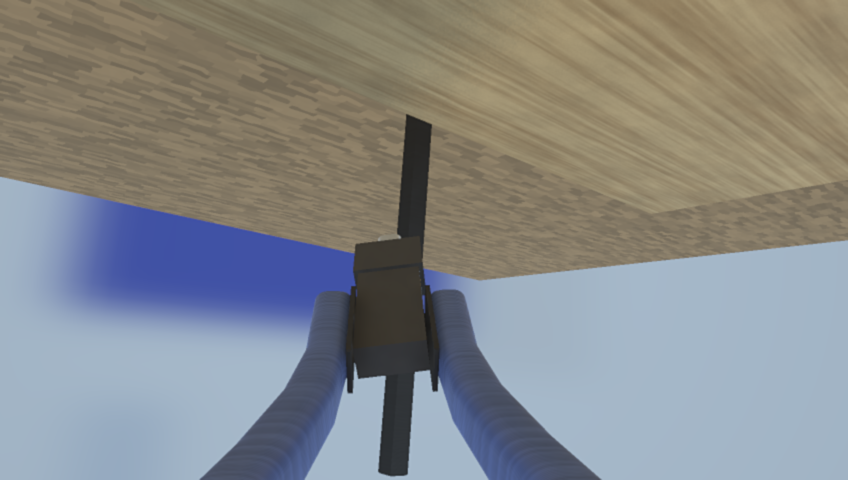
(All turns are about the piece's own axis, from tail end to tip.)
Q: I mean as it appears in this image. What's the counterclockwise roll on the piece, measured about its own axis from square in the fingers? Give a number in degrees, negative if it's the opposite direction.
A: 7
